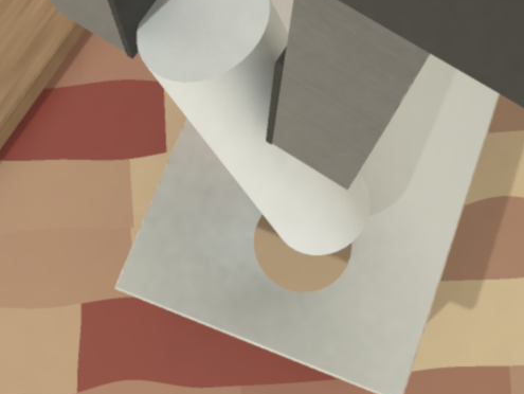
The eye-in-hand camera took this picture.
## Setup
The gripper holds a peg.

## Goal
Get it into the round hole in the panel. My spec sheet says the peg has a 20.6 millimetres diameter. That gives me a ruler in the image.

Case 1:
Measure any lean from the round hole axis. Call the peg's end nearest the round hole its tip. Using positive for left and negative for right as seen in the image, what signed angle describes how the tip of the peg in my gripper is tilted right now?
-19°
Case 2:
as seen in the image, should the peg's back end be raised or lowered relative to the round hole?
it should be lowered.
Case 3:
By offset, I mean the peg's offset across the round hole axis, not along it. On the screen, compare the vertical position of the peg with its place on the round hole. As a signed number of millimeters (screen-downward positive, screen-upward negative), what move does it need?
+5.6 mm
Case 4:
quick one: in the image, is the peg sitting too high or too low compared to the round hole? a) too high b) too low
a
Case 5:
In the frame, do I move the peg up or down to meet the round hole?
down
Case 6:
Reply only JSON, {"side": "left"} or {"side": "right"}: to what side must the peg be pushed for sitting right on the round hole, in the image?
{"side": "left"}
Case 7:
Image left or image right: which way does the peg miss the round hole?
Image right
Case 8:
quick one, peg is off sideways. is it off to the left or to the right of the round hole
to the right
